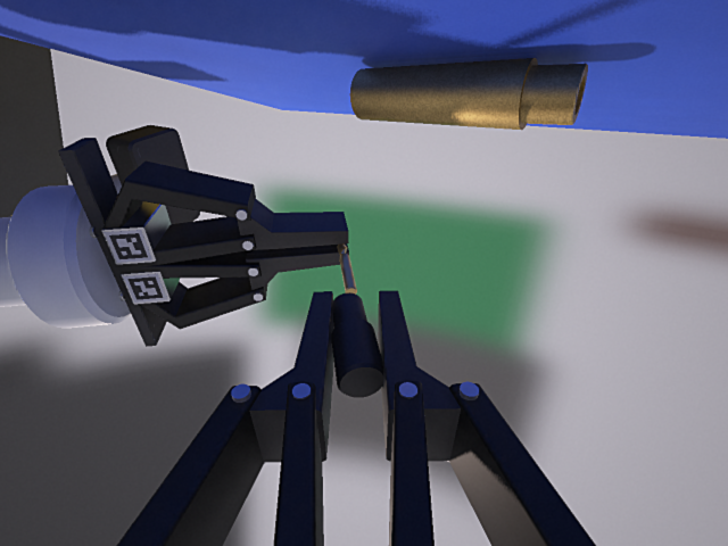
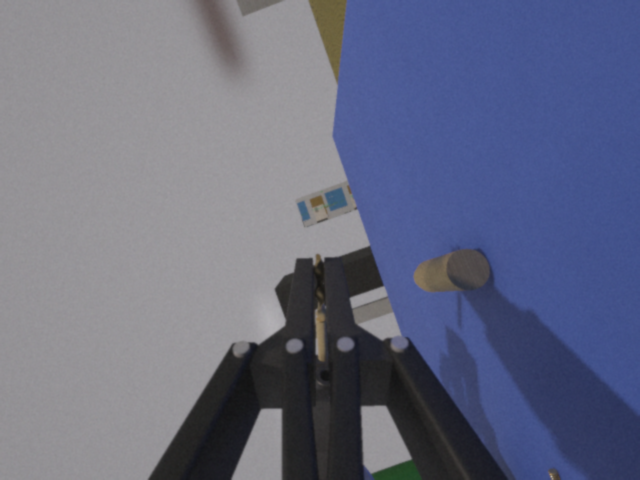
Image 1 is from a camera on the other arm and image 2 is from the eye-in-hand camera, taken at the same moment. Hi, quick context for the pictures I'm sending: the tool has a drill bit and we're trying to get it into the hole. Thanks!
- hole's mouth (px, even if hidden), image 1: (347, 304)
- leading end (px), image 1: (351, 292)
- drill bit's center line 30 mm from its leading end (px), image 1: (343, 254)
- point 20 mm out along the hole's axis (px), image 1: (341, 276)
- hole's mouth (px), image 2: (326, 374)
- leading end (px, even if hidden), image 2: (323, 357)
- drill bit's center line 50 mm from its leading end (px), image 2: (319, 279)
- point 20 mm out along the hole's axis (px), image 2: (325, 348)
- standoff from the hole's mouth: 9.7 mm
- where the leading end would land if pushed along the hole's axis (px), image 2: (324, 369)
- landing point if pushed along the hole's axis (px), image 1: (354, 306)

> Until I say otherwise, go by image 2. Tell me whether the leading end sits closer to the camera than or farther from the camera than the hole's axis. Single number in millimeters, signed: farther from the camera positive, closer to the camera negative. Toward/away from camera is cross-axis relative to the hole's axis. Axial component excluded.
2.8

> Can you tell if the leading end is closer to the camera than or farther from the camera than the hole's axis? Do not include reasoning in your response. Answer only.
farther

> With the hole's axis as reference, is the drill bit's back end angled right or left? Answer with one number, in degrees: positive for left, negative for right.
0

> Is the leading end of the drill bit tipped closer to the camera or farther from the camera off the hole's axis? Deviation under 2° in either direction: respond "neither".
neither

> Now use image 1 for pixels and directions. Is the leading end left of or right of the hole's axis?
right

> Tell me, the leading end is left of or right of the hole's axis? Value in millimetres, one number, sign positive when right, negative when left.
2.6
